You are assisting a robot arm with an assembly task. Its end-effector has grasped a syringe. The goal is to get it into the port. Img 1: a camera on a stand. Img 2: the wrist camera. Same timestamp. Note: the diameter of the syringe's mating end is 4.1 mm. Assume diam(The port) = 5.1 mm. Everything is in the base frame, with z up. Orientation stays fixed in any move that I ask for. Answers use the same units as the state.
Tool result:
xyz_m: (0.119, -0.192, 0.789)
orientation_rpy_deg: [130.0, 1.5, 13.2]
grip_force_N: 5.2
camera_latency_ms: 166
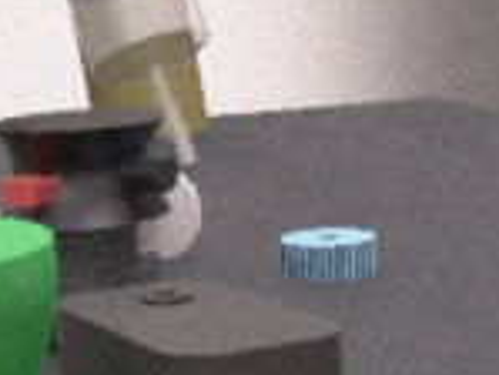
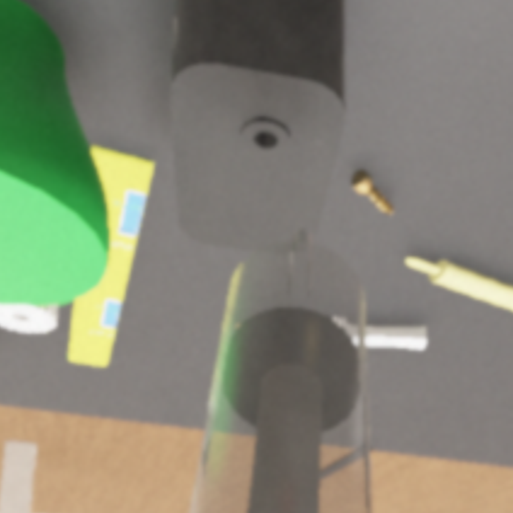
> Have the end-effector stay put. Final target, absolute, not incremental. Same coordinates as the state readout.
(0.119, -0.192, 0.789)
